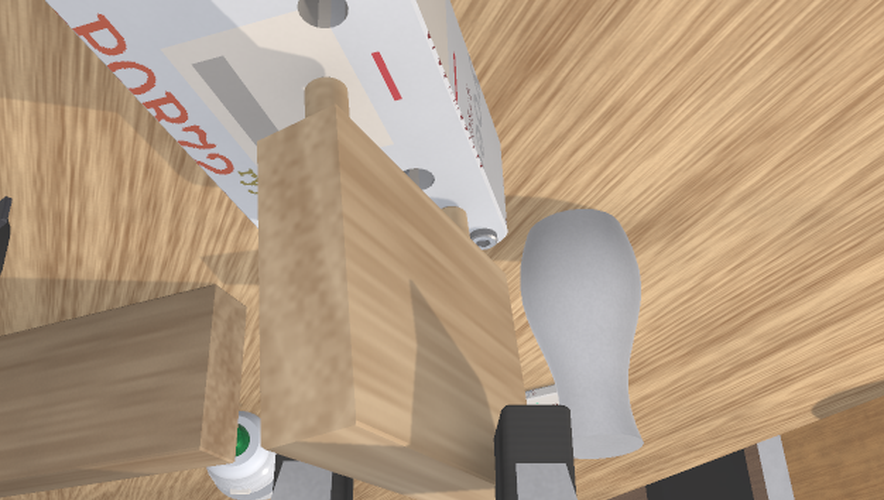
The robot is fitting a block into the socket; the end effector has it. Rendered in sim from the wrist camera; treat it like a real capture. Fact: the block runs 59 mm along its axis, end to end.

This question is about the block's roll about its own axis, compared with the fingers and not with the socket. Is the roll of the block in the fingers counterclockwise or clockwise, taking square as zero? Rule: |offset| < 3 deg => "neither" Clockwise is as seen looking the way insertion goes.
counterclockwise

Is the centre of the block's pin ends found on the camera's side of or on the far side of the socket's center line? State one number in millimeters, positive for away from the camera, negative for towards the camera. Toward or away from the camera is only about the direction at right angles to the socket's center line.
11.9

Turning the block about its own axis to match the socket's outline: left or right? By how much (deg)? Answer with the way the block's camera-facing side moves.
11 deg right

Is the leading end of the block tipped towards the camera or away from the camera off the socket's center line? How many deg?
0 deg

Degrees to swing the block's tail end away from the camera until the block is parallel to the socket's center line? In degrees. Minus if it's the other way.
0
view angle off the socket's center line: 49 deg
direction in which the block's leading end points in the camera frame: [-0.09, -0.90, 0.42]
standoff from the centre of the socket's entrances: 1.9 mm
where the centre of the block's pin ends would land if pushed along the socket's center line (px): (395, 151)
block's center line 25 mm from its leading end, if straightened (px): (396, 280)
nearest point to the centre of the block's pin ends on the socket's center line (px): (375, 115)
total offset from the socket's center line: 12.3 mm
